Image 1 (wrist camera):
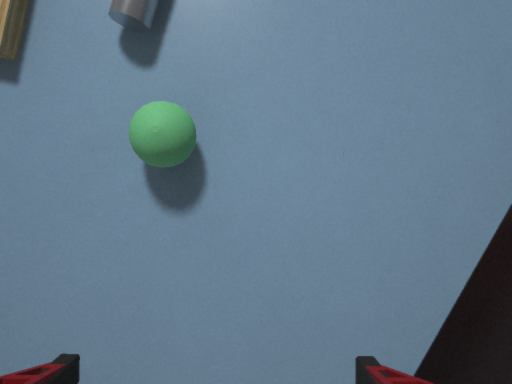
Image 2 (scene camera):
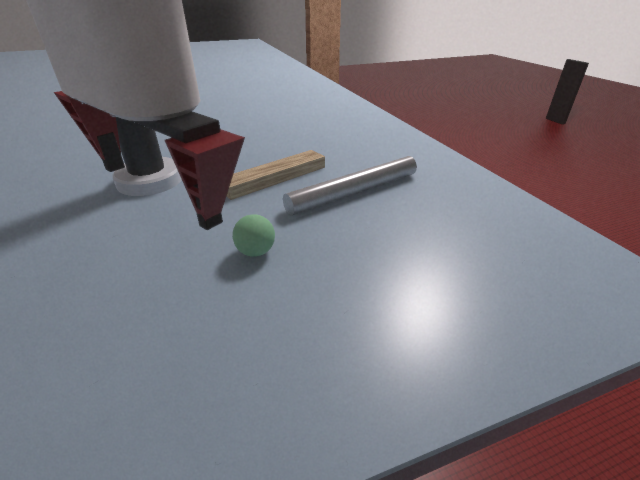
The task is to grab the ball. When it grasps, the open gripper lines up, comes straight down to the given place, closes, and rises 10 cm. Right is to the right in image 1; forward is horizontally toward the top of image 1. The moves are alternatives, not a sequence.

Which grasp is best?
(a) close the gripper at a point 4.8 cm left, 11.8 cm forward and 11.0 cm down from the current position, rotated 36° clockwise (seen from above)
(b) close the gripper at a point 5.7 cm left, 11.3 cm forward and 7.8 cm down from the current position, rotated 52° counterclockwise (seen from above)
(a)
